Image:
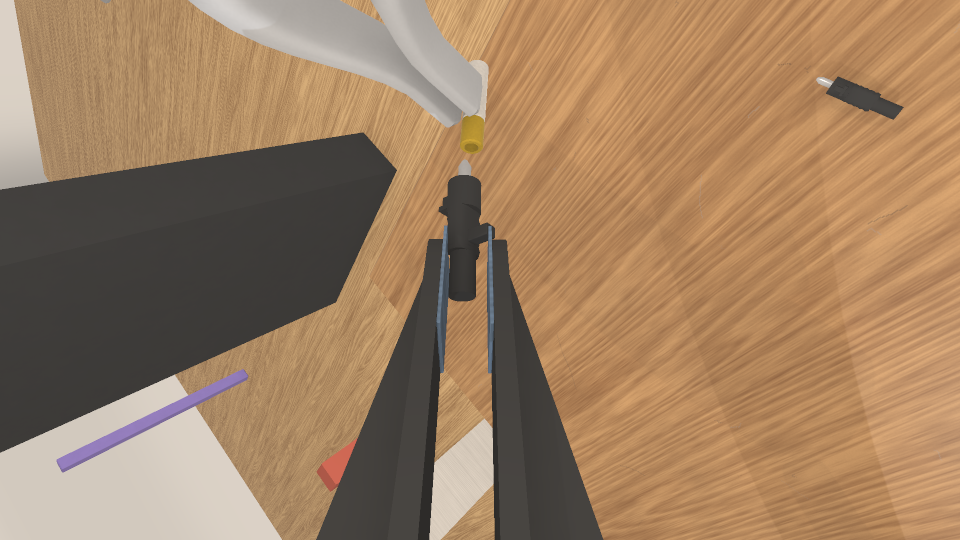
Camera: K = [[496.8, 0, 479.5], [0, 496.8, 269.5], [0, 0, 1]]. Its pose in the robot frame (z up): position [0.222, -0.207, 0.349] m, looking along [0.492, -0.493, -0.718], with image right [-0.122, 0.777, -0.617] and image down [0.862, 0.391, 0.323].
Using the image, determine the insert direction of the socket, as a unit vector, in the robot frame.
[-0.62, -0.50, -0.61]
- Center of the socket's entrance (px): [471, 147]
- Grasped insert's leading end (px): [464, 161]
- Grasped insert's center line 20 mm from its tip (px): [463, 221]
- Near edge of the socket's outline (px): [471, 143]
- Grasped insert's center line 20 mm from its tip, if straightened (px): [459, 222]
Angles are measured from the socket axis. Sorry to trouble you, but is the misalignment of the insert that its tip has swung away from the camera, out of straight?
Yes
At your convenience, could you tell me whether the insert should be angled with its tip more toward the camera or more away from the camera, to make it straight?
Toward
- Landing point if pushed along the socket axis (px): [466, 147]
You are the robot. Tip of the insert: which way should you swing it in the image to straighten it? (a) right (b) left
a
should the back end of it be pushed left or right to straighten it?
left
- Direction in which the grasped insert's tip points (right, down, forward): [0.00, -0.91, 0.42]
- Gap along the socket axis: 4.9 mm
